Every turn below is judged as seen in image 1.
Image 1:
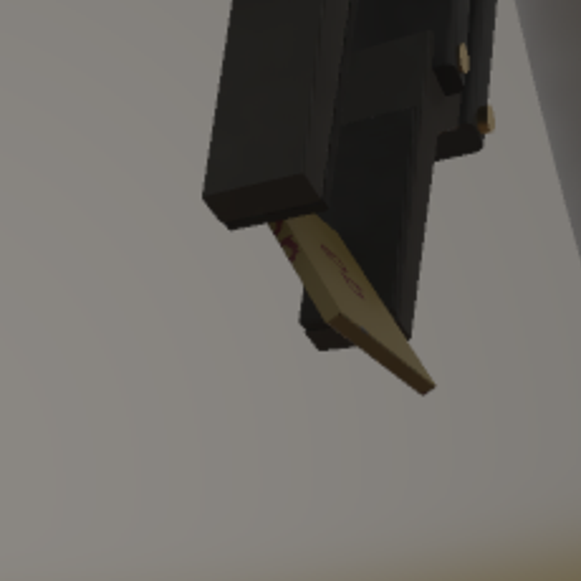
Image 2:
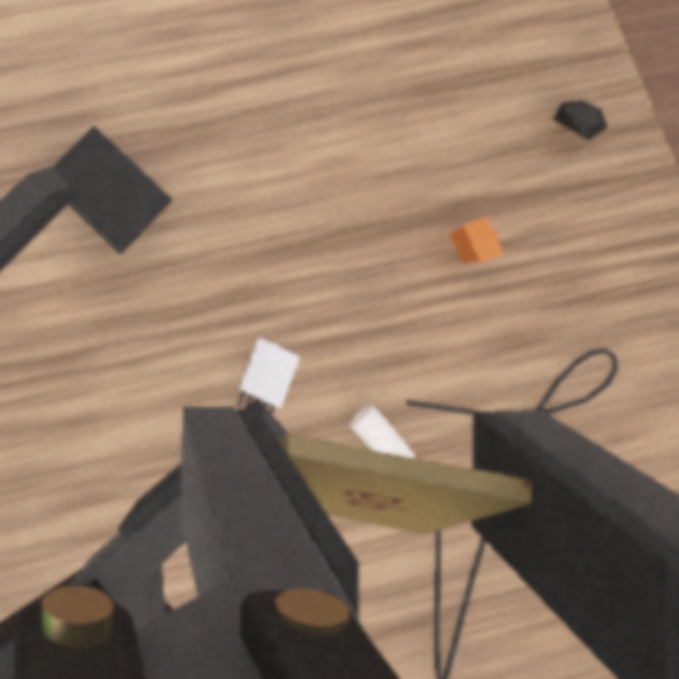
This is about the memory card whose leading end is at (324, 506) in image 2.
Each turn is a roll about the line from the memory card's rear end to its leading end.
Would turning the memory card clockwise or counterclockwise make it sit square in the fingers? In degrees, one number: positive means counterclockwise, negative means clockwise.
-10
